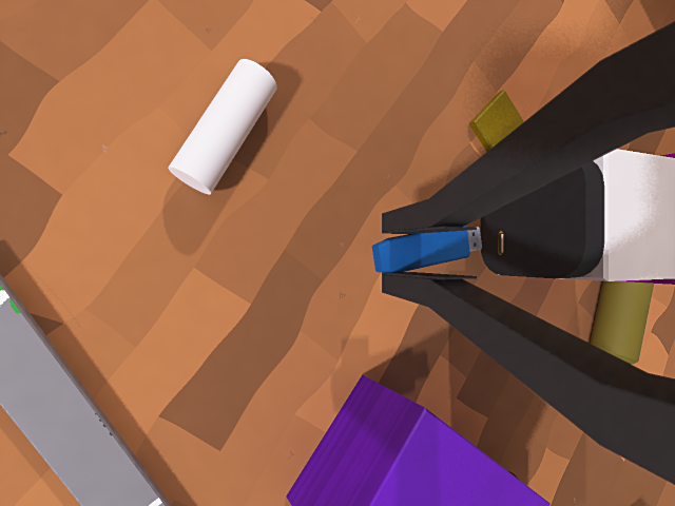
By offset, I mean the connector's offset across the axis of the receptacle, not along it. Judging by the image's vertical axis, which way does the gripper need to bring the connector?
Down
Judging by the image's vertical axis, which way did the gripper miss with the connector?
Up
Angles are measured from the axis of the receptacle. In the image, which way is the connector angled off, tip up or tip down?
Tip up
